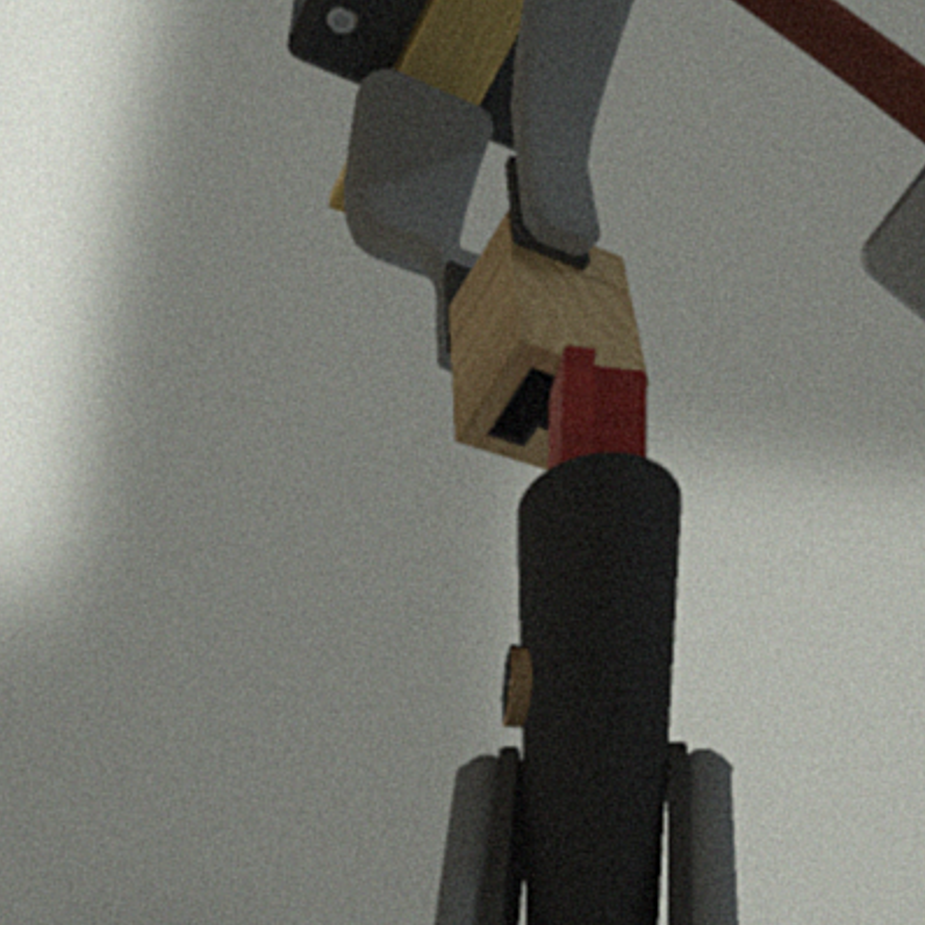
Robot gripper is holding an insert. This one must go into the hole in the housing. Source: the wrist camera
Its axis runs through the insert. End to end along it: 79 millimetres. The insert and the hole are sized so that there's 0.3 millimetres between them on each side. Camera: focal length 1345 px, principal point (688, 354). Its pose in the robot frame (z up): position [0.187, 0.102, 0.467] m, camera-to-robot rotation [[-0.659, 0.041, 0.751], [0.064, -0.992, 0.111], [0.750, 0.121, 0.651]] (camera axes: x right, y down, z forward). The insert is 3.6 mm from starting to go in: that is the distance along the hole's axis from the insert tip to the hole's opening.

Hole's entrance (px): (552, 416)
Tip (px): (601, 372)
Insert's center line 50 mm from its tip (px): (593, 845)
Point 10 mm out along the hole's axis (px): (559, 477)
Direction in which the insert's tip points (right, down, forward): [-0.02, -0.83, 0.55]
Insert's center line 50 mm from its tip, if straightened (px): (667, 769)
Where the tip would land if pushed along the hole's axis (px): (597, 351)
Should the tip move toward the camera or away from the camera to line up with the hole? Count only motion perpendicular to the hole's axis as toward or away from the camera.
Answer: Away
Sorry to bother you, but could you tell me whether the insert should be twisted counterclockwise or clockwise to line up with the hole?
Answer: Clockwise
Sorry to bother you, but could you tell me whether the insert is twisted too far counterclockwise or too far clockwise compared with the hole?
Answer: Counterclockwise
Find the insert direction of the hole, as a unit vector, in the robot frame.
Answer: [0.65, 0.70, 0.30]
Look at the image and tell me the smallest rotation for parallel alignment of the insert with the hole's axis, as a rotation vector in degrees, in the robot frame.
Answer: [5, 2, -17]
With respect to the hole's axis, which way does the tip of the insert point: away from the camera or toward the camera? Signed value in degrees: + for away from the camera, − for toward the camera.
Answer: -16.2
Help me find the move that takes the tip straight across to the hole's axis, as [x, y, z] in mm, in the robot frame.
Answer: [7.8, -7.1, 0.0]
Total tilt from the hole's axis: 18.1 degrees
